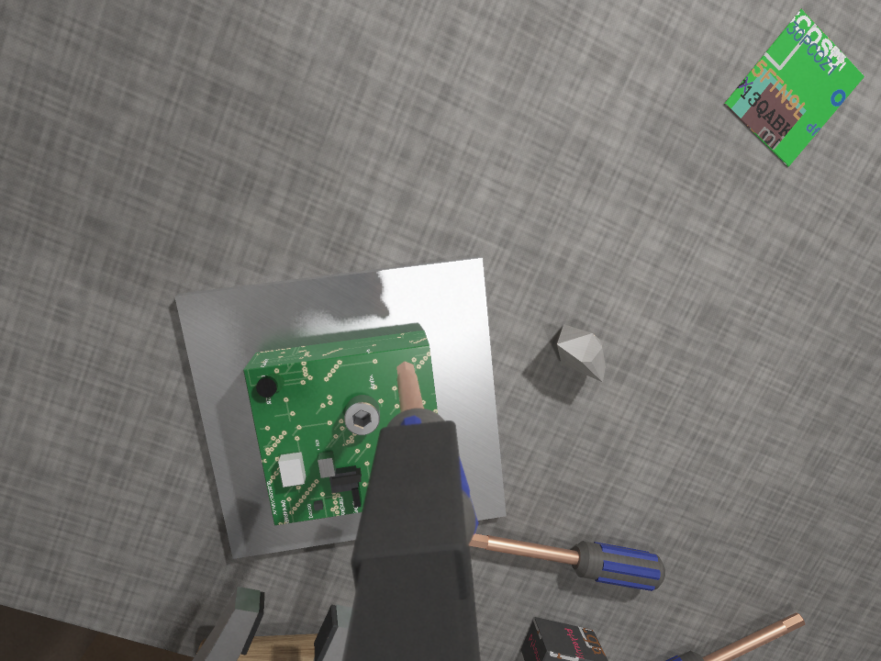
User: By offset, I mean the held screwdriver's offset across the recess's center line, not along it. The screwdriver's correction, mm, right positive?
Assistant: -15.9 mm
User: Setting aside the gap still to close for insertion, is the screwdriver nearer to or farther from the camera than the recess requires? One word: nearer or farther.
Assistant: nearer
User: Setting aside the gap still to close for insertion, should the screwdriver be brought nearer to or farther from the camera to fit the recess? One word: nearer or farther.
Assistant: farther
